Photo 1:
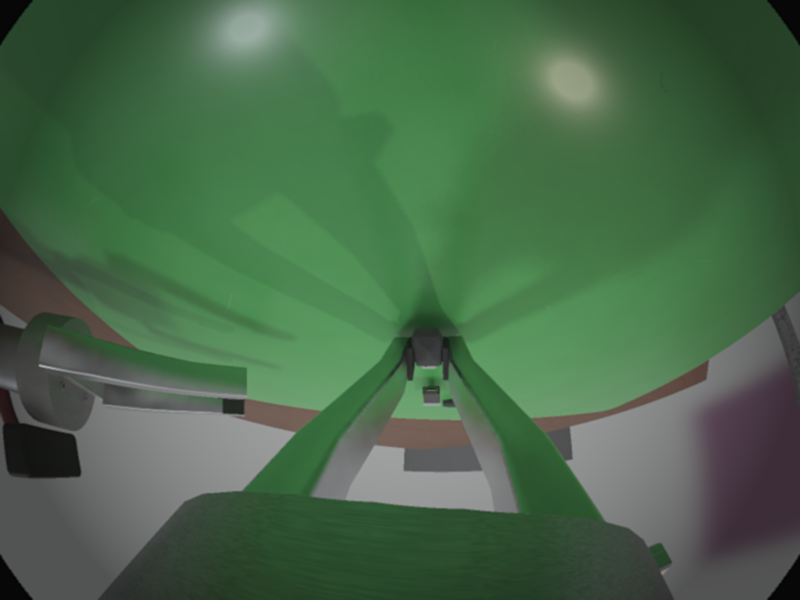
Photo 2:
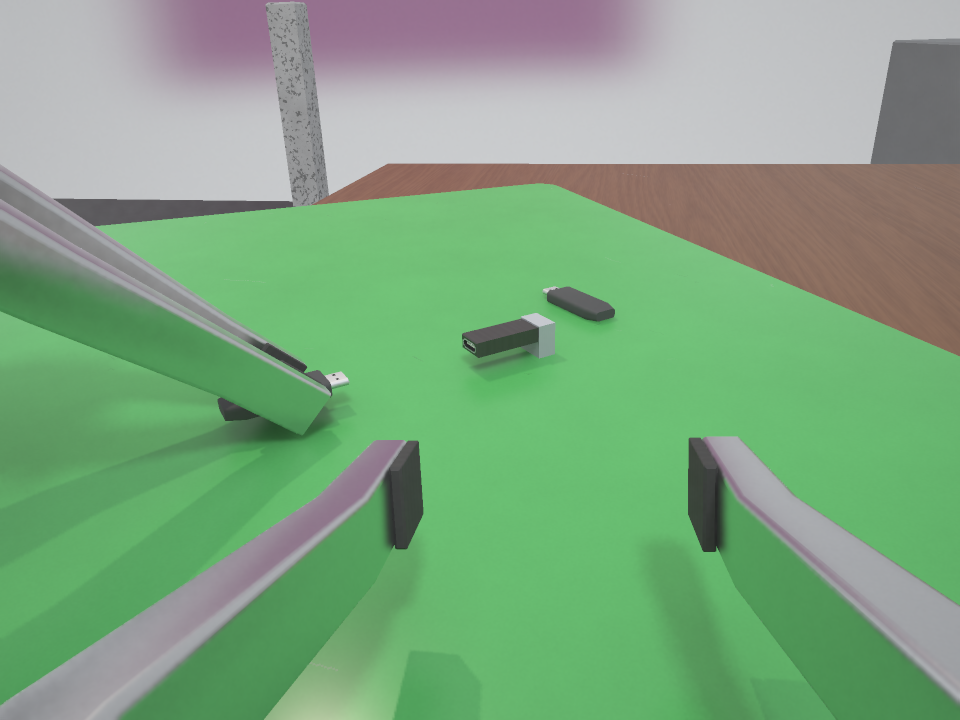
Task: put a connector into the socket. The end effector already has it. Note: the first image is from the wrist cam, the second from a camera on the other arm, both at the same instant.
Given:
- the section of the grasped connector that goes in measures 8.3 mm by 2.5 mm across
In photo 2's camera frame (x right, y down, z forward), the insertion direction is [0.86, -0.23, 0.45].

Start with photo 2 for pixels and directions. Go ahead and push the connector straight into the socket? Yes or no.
Yes. It's lined up and straight, so slide it straight in.
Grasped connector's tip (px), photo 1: (429, 366)
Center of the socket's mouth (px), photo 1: (431, 390)
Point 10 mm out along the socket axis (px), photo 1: (430, 386)
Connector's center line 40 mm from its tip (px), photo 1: (426, 333)
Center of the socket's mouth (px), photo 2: (469, 345)
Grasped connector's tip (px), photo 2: (345, 377)
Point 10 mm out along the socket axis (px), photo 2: (445, 351)
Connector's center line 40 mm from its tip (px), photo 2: (224, 409)
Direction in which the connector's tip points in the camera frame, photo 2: [0.86, -0.23, 0.45]
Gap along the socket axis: 48 mm
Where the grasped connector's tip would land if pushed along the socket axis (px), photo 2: (469, 345)
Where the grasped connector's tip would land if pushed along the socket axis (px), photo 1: (431, 390)

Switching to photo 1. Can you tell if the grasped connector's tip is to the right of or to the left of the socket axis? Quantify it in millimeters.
0 mm
